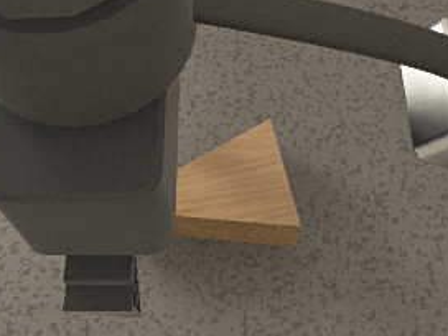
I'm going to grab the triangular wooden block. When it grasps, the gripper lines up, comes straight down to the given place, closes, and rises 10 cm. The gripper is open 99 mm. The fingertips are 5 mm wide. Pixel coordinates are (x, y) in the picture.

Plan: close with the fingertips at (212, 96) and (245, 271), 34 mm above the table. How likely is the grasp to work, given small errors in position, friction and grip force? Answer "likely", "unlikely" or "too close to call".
too close to call
